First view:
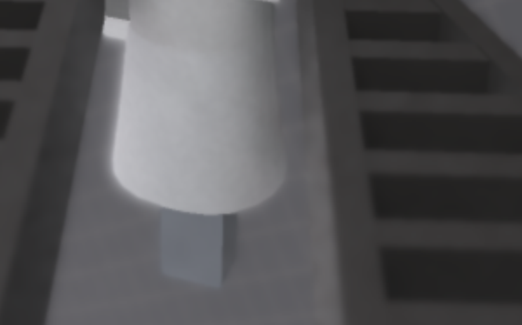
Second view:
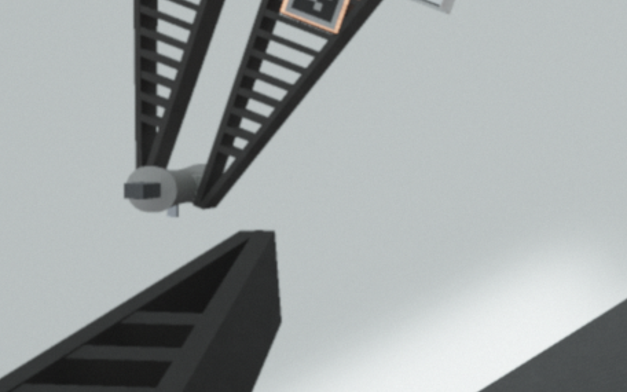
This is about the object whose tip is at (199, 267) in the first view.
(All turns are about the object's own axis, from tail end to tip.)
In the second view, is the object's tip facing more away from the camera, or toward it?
Toward
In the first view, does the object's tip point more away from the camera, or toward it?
Away
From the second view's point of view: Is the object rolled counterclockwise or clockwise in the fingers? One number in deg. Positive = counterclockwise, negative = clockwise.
+19
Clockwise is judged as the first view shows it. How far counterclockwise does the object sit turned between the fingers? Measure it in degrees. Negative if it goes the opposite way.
-19
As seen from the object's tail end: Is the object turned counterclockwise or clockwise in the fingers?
Clockwise
